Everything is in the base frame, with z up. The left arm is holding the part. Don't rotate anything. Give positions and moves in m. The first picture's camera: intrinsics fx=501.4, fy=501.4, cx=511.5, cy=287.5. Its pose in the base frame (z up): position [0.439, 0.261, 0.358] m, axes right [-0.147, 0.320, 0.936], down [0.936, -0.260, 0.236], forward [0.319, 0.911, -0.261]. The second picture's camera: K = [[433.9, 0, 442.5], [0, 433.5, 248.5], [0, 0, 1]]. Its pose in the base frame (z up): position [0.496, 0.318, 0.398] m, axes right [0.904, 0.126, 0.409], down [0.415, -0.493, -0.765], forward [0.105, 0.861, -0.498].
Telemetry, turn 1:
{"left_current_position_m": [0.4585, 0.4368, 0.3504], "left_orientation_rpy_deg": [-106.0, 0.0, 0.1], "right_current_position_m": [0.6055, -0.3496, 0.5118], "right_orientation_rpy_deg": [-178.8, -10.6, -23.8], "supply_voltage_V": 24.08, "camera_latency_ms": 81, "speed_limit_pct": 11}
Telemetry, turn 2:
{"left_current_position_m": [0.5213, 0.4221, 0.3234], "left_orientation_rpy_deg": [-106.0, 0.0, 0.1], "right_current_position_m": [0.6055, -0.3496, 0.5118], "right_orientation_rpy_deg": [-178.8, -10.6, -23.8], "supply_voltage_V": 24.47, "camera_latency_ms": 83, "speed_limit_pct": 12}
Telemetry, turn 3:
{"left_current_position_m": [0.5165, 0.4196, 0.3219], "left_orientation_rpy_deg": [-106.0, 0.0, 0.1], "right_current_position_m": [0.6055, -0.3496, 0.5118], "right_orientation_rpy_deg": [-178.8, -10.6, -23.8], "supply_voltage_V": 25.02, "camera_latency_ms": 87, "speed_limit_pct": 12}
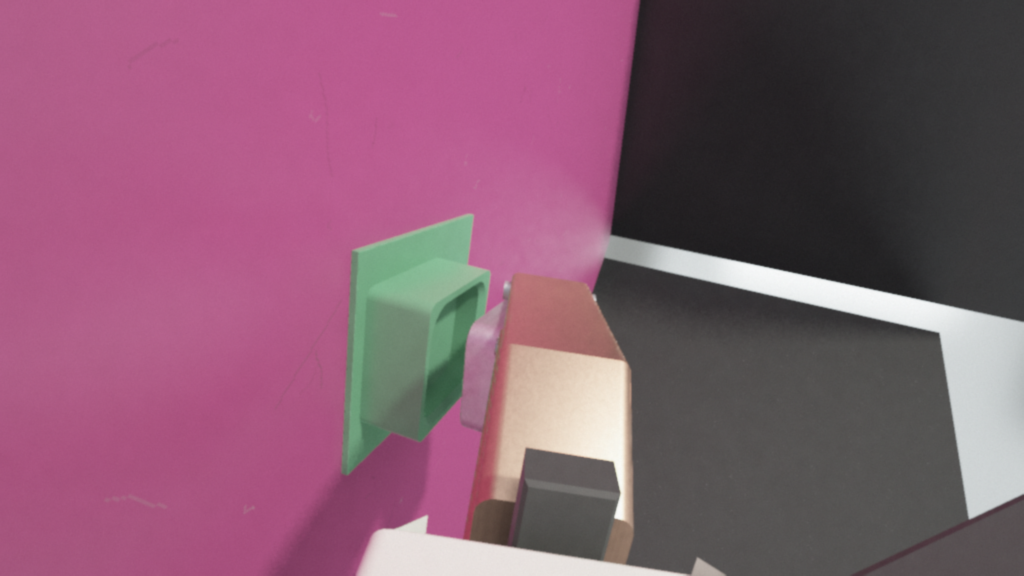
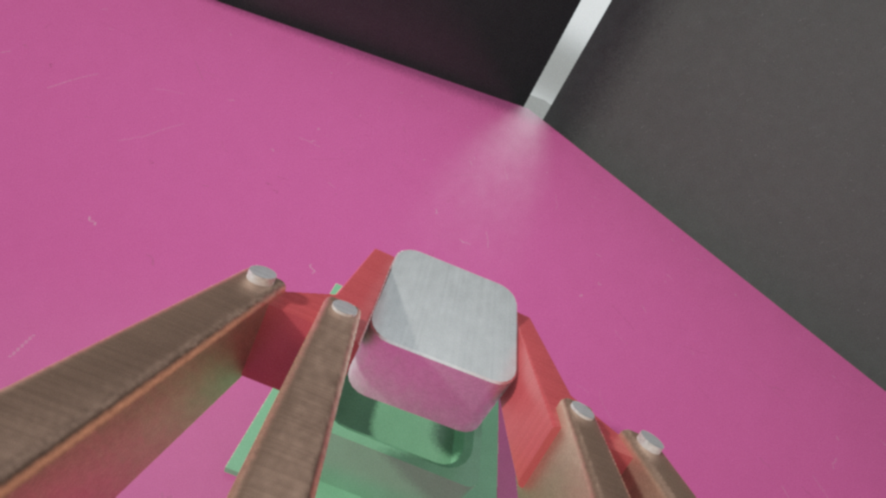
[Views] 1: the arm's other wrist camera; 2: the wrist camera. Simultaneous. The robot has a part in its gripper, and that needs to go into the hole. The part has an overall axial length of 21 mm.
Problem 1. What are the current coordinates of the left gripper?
[0.5165, 0.4196, 0.3219]
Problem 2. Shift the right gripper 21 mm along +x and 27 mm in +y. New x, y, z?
[0.6265, -0.3226, 0.5118]
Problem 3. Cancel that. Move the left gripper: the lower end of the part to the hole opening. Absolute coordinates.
[0.5165, 0.4197, 0.3108]
